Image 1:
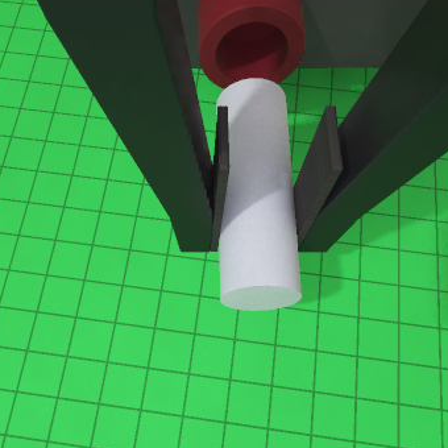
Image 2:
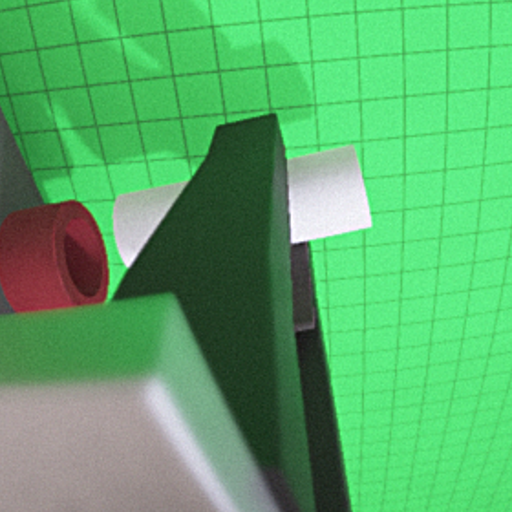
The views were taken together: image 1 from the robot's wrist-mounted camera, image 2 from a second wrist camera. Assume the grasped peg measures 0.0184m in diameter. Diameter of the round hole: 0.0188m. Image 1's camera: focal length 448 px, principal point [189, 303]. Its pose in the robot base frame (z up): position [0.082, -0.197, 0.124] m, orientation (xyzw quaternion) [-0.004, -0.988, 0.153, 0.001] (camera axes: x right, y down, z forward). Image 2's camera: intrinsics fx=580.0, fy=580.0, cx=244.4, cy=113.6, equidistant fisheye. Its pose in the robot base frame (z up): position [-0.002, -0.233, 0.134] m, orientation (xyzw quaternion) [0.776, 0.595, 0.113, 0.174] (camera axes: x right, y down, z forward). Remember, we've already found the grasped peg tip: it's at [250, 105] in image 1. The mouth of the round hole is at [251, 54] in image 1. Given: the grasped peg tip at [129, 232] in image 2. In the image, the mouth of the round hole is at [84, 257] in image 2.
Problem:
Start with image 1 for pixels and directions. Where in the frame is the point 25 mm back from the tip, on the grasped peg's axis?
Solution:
[254, 187]
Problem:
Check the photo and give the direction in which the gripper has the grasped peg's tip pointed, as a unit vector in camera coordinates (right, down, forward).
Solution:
[0.00, -0.95, 0.30]
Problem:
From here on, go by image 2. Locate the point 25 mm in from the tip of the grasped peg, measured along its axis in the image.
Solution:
[232, 212]
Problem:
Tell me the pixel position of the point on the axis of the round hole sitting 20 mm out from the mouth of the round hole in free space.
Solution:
[165, 242]
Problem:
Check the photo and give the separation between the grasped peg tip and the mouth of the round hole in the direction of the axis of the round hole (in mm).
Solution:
10.1
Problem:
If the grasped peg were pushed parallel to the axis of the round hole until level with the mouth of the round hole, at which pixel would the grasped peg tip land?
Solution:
[91, 239]
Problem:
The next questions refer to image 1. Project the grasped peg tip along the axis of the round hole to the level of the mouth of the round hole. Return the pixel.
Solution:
[248, 74]
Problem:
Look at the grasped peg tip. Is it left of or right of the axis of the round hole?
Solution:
Left
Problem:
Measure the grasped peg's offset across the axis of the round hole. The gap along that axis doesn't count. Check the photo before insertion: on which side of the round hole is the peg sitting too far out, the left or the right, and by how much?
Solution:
The left, 1.0 mm
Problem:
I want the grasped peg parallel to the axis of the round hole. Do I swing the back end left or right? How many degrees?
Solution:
0.5° right
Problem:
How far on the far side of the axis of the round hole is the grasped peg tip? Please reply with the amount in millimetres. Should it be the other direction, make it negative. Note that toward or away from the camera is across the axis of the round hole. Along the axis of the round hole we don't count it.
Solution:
6.6
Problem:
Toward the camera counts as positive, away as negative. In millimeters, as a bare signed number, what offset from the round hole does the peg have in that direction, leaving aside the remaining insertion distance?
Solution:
-6.6
